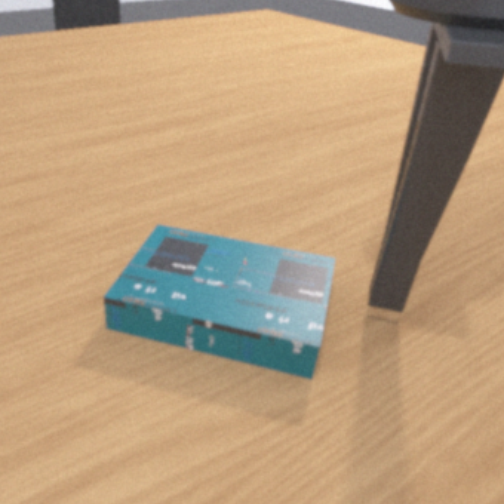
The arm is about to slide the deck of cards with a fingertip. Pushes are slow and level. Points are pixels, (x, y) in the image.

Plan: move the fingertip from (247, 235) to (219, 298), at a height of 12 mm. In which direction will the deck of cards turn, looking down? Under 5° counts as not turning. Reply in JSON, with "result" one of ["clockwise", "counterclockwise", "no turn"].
{"result": "no turn"}
